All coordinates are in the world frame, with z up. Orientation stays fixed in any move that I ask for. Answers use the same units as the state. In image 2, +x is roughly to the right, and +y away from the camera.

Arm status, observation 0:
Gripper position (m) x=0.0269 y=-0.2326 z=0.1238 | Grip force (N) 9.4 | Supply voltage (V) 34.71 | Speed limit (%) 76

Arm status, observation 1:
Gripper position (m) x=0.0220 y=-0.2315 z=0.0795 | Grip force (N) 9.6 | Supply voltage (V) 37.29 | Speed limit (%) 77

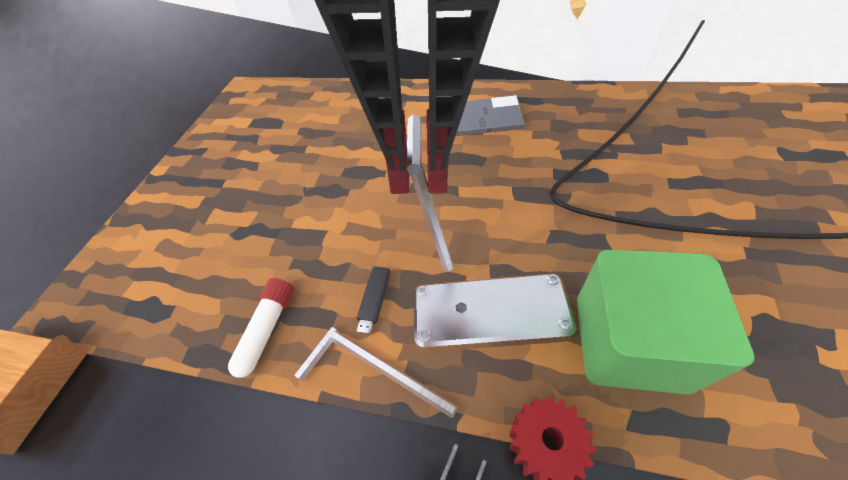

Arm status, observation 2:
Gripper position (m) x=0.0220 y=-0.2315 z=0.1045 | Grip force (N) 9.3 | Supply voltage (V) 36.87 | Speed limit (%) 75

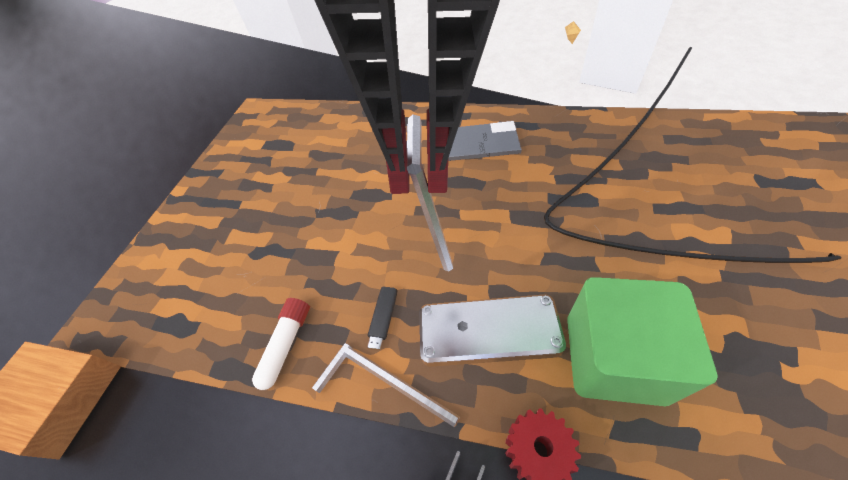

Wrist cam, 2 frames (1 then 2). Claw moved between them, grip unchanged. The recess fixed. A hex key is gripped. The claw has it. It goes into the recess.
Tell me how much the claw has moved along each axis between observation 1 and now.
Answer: x=0.0000 y=0.0000 z=0.0250
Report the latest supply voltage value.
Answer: 36.87 V
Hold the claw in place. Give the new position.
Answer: x=0.0220 y=-0.2315 z=0.1045
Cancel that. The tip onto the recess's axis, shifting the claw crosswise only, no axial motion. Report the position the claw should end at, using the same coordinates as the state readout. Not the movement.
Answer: x=0.0268 y=-0.2533 z=0.1045
